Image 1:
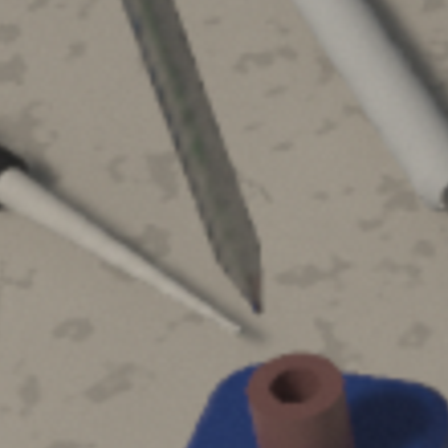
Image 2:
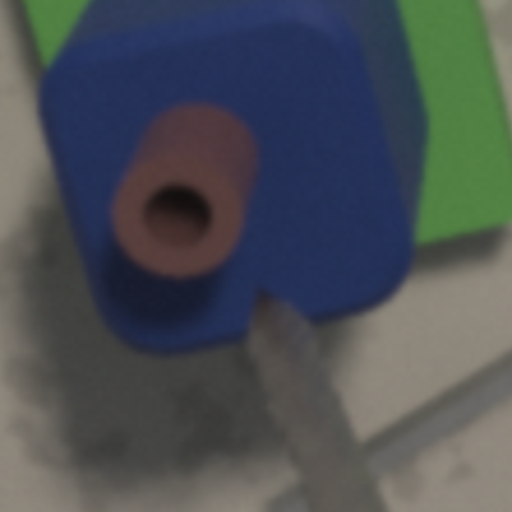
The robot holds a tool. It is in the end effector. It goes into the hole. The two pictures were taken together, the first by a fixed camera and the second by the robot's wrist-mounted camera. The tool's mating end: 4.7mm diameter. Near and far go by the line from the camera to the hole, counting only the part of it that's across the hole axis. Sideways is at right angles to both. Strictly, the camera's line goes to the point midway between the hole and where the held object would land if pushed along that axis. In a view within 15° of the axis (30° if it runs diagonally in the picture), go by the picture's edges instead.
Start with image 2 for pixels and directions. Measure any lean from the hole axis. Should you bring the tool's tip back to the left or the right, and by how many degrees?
The right, 18°
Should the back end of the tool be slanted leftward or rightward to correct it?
It should be slanted leftward.
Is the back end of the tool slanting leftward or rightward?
It slants rightward.
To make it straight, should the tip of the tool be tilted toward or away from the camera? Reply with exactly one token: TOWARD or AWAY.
AWAY
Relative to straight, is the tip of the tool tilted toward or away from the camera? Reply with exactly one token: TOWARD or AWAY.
TOWARD
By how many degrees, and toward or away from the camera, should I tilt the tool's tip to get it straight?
2 degrees, away from the camera.
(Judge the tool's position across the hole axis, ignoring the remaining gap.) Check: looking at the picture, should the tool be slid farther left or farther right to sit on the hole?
Farther left
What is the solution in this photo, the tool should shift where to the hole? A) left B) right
A
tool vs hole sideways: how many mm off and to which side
7.6 mm, right
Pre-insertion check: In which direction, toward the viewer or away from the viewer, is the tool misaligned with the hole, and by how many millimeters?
Away from the viewer, 2.4 mm
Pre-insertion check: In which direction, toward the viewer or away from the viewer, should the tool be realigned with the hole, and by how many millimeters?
Toward the viewer, 2.4 mm
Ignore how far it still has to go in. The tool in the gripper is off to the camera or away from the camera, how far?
Away from the camera, 2.4 mm.
